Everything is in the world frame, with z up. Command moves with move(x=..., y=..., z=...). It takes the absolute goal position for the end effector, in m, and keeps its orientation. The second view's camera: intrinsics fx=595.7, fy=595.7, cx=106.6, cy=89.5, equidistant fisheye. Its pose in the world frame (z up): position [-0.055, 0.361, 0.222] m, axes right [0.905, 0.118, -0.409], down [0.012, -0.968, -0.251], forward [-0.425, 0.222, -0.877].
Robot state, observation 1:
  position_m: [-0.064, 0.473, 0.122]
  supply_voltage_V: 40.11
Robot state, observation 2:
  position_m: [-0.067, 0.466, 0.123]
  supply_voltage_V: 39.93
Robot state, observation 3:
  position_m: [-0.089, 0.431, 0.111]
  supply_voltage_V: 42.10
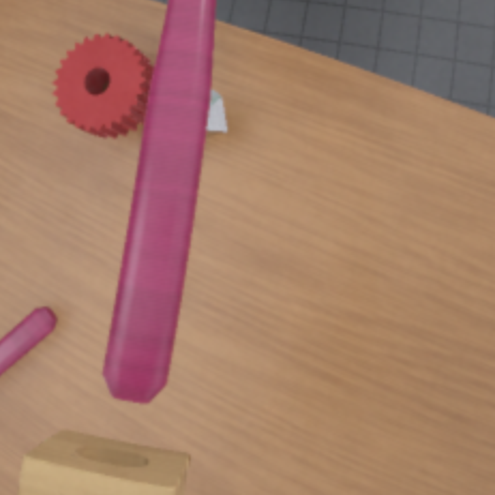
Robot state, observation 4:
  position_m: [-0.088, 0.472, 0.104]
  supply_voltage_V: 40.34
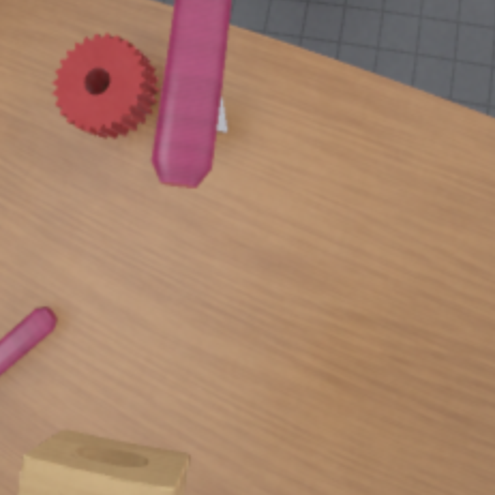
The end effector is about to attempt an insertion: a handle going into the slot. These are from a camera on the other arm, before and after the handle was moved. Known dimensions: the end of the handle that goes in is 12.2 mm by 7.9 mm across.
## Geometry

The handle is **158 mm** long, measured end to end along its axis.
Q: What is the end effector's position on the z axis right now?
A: 0.104 m

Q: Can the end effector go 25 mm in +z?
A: move(x=-0.088, y=0.472, z=0.129)

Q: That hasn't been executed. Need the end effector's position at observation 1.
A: [-0.064, 0.473, 0.122]

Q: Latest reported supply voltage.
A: 40.34 V
